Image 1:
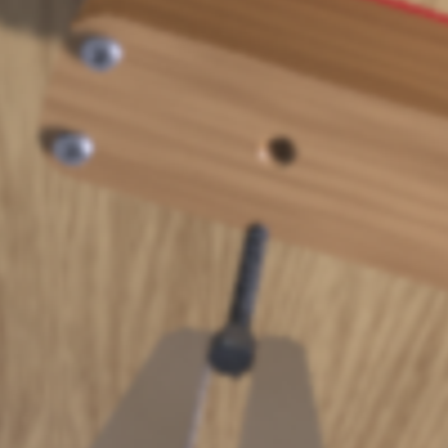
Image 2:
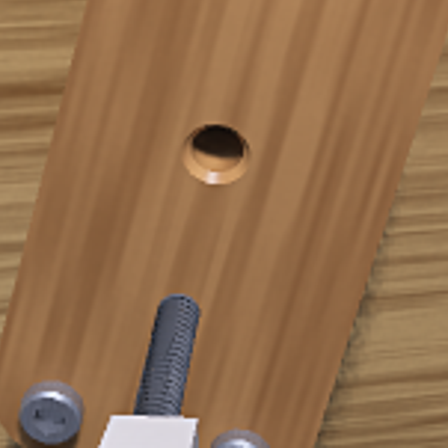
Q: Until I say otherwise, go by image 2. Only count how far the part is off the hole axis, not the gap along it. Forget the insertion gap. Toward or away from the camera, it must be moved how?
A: Toward the camera

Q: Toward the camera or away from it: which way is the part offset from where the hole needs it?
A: Away

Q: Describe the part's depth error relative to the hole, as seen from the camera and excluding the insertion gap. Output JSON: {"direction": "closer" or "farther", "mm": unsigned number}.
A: {"direction": "farther", "mm": 1}
